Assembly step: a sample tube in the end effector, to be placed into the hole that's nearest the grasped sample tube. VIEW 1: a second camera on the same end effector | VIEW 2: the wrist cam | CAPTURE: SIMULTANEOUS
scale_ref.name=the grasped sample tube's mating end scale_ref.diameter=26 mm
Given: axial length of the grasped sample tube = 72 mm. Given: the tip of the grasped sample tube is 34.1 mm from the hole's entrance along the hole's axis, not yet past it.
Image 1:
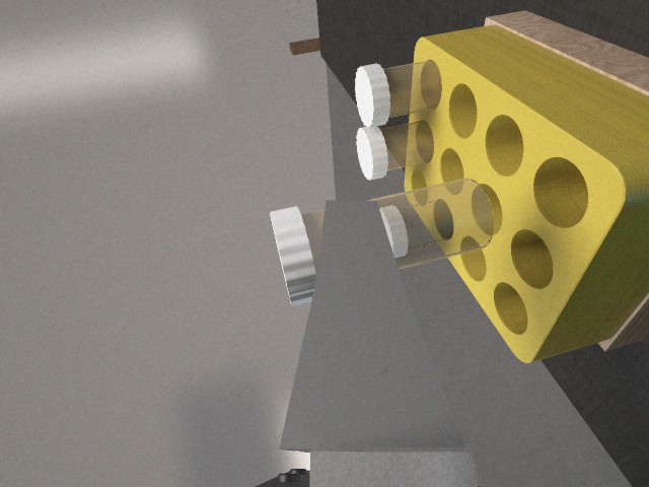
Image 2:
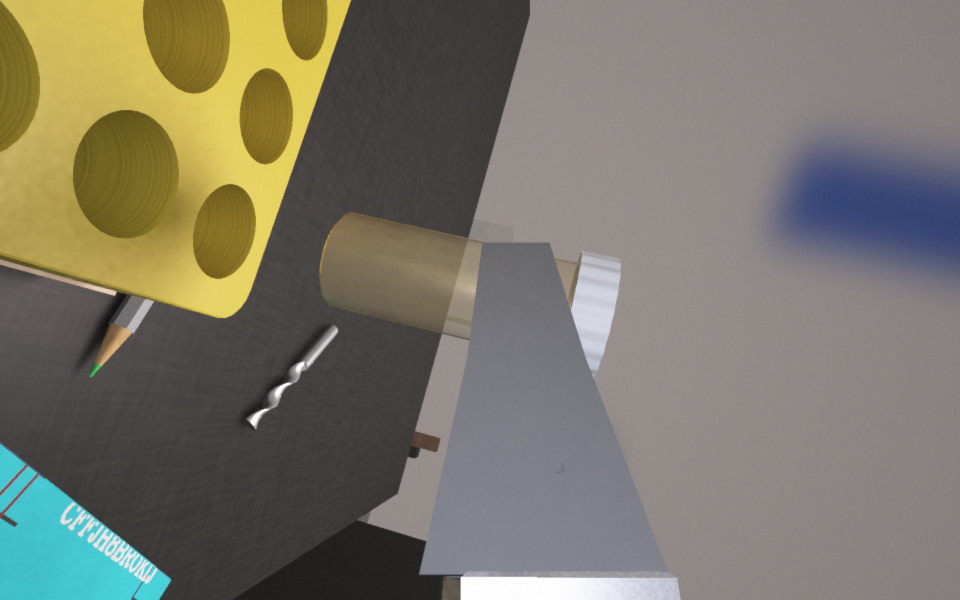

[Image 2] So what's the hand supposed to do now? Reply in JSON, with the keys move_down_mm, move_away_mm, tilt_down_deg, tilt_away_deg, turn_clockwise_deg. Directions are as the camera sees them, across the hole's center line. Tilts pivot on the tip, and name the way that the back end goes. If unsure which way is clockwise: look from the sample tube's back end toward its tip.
{"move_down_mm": 0.0, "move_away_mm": 0.0, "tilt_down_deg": 0, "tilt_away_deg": 0, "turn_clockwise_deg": 0}
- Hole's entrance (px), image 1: (558,193)
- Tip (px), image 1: (474,213)
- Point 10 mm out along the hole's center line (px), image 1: (534,198)
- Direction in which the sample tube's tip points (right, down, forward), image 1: [0.97, -0.23, 0.12]
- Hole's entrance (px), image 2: (227,232)
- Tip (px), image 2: (340,259)
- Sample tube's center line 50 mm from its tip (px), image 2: (519,301)
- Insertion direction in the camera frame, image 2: [-0.96, -0.23, 0.13]
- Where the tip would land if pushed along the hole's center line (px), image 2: (227,232)
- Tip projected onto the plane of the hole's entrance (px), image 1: (558,193)
